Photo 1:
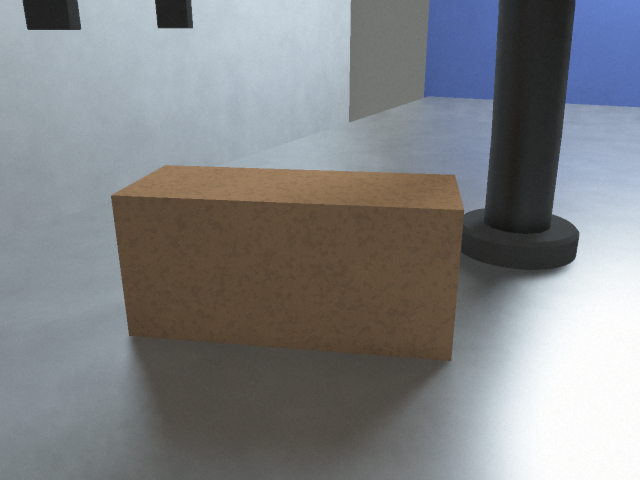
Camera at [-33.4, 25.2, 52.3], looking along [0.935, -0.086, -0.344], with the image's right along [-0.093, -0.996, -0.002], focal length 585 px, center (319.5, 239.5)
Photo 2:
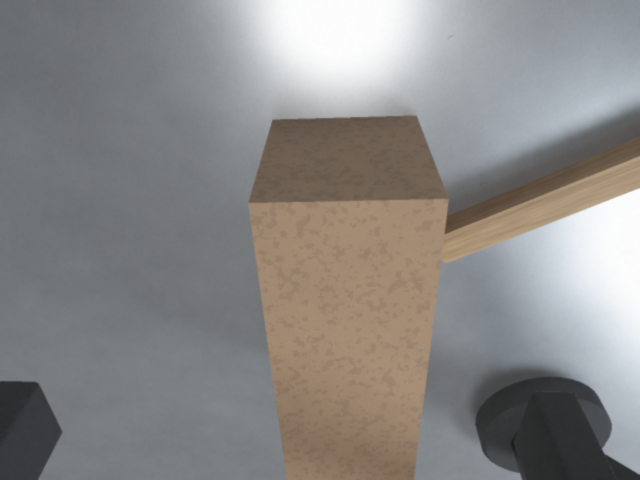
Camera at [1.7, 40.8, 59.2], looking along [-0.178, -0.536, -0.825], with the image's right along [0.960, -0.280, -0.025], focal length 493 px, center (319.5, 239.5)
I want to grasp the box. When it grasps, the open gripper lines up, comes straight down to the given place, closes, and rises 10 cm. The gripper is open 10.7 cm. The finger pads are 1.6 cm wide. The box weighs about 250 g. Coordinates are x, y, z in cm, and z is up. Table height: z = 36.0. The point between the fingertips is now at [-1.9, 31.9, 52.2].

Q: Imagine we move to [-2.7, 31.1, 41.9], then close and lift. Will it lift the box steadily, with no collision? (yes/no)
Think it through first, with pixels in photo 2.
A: Open fingertips: [165, 212] and [424, 215]
Their height above the table: 5.9 cm
Way in: a finger hits the box at [432, 264].
Answer: no
